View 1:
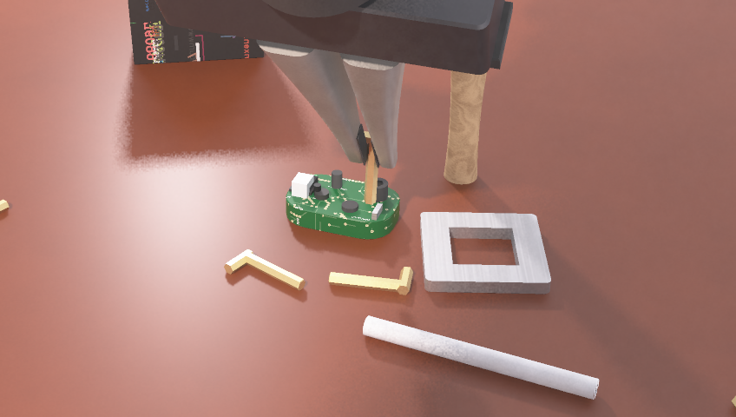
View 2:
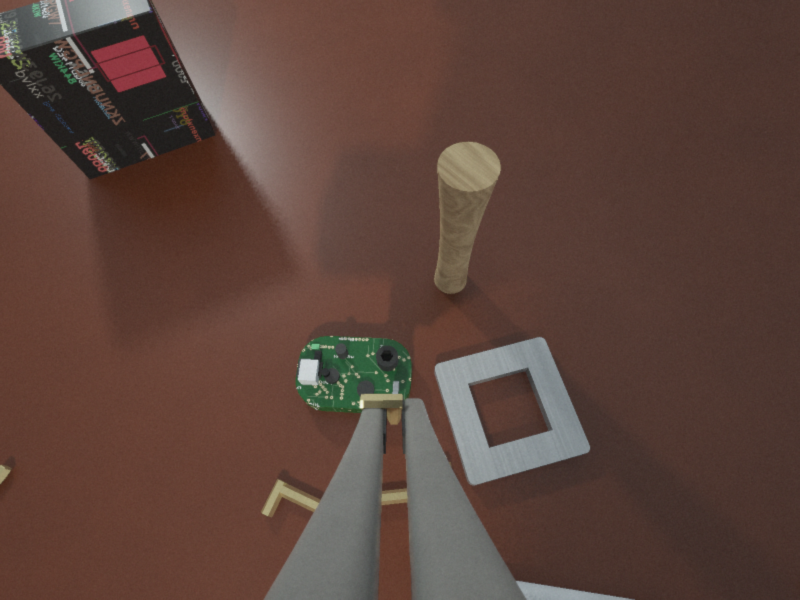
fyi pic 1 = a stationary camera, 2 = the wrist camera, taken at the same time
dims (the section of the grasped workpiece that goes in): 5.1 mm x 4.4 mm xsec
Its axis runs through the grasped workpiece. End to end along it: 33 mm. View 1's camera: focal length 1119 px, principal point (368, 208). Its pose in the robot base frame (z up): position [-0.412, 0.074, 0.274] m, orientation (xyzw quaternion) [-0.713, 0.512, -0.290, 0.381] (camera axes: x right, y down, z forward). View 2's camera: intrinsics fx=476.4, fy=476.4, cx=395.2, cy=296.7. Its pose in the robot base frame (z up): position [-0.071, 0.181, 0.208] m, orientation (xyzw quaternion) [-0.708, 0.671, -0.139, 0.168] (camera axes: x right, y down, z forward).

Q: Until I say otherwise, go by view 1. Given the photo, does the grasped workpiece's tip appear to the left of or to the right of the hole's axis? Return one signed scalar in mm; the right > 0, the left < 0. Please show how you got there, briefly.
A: Tip at (369, 201), hole at (377, 183)
Gap along the axis ≈ 7.6 mm
Pushed straight in, it lands at (369, 216)
Its miss has a component of 7.2 px to the left
Scale that way ≈ 2.32 px/mm
Offset = 7.2 / 2.32 = 3.1 mm
Final answer: -3.1

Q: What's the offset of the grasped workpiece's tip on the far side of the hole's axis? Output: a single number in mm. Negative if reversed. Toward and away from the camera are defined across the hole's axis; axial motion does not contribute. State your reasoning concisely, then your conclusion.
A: View 1: tip at (369, 201), hole at (377, 183)
View 2: tip at (394, 418), hole at (386, 355)
Let g be the gap along the axis, d the offset away from view 1's camera, and s the offset to the right in view 1
s ≈ -3.1 mm
In view 1 it looks -7.9 mm out along the axis: 0.85 g + 0.52 d = -7.9
In view 2 it looks -23.9 mm out along the axis: 0.31 g + 0.95 d + 0.08 s = -23.9
Solving: g = 7.4 mm, d = -27.3 mm
Final answer: -27.3

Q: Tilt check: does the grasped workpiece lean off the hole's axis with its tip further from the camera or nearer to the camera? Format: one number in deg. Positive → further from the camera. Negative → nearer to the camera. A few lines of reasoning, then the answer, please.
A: Tip at (369, 201)
20 mm back along its center line: (372, 161)
If it were straight, that would be at (371, 160)
The difference has a component of 0.6 px nearer to the camera
At about 1.24 px/mm, that's 0.6 / 1.24 = 0.5 mm
Its upper end leans asin(0.5 / 20) = 1° that way, so its tip points further from the camera
Final answer: +1

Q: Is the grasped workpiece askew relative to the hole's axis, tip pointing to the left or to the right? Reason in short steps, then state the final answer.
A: Tip at (369, 201)
20 mm back along its center line: (372, 161)
If it were straight, that would be at (371, 160)
The difference has a component of 1.4 px to the right
At about 2.46 px/mm, that's 1.4 / 2.46 = 0.6 mm
Its upper end leans asin(0.6 / 20) = 2° that way, so its tip points to the left
Final answer: left
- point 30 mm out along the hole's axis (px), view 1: (379, 122)
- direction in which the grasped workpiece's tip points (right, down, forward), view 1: [-0.05, 0.83, 0.56]
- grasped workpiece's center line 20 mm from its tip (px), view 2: (394, 408)
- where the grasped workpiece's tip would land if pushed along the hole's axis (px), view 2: (394, 422)
